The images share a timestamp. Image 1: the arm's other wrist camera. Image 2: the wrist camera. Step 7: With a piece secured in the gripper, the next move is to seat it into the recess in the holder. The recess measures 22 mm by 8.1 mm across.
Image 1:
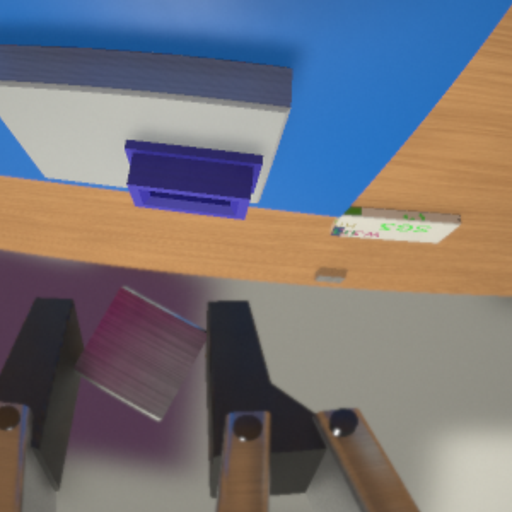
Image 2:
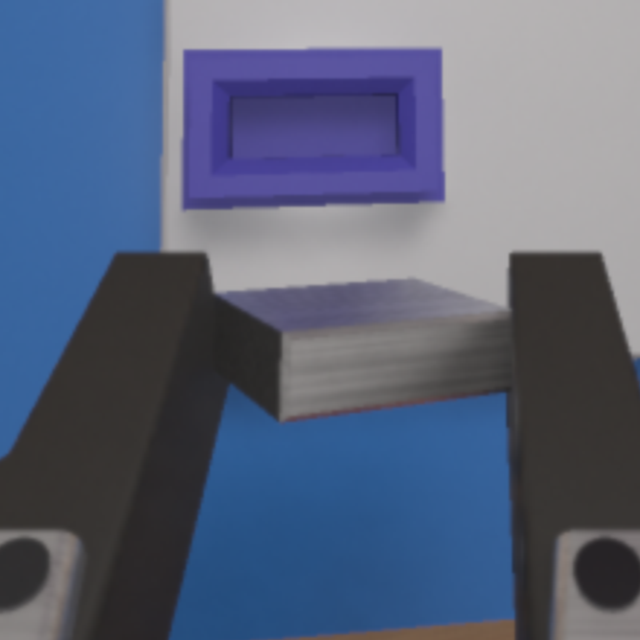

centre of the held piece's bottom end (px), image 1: (166, 310)
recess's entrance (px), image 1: (188, 203)
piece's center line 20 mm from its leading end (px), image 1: (119, 392)
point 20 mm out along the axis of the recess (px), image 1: (178, 277)
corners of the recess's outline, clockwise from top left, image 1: (146, 193), (230, 203), (229, 213), (149, 203)
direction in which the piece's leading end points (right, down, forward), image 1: [0.48, -0.81, 0.33]
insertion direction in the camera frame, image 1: [0.14, -0.93, 0.35]
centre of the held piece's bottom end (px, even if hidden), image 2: (315, 319)
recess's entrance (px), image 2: (314, 125)
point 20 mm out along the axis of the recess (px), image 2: (314, 122)
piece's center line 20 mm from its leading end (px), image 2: (402, 362)
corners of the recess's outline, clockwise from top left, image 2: (227, 95), (399, 92), (400, 155), (227, 159)
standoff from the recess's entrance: 30.8 mm
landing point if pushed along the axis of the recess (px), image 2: (316, 278)
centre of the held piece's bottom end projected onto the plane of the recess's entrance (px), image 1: (186, 175)

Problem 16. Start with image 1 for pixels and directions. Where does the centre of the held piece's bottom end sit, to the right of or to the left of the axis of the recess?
left

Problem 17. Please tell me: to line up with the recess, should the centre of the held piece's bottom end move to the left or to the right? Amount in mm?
right, 1.5 mm

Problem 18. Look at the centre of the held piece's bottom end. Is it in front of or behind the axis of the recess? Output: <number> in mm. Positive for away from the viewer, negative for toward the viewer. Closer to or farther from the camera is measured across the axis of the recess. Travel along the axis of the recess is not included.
-19.2

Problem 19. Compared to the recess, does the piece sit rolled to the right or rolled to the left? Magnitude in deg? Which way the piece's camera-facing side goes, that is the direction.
right, 1°

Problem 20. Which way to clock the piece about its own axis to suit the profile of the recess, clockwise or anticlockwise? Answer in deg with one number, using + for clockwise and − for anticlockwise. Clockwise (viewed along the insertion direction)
-1

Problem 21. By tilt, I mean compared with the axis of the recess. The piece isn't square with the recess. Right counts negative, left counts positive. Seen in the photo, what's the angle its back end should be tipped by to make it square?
-21°

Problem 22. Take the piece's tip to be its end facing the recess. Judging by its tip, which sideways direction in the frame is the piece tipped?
Right

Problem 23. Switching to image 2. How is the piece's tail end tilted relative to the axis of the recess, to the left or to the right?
right

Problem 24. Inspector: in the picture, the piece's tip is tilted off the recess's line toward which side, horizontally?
Left
